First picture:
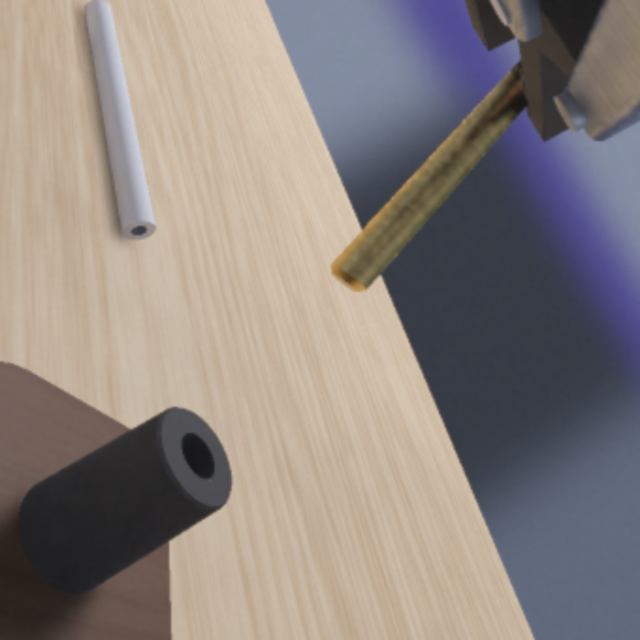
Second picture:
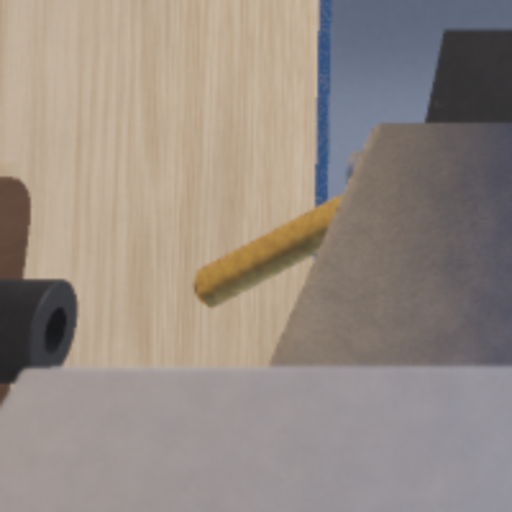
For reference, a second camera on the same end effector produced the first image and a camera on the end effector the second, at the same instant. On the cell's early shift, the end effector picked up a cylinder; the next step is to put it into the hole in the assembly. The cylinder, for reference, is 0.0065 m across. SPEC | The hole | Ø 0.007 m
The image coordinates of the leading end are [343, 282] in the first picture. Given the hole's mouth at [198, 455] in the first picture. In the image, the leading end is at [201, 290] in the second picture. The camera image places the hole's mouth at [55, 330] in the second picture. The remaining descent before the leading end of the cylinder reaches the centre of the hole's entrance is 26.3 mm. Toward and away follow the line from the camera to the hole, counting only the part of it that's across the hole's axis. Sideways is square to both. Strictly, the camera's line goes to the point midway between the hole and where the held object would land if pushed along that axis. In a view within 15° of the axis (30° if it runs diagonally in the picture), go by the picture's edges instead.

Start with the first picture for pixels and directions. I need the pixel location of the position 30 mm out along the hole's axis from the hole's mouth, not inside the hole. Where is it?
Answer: [404, 332]
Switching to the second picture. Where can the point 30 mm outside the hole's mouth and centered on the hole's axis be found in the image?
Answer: [236, 330]
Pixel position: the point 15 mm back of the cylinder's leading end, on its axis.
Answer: [286, 246]
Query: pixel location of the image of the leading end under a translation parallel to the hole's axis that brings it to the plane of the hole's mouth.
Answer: [36, 290]
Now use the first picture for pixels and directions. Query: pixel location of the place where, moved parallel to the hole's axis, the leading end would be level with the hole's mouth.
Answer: [158, 387]
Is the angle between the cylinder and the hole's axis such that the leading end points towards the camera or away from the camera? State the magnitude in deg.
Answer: 17 degrees towards
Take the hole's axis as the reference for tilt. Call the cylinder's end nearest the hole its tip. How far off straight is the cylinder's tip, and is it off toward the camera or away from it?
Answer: 17°, toward the camera
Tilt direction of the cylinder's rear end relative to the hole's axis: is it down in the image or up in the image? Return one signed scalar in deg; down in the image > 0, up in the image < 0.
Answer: -22
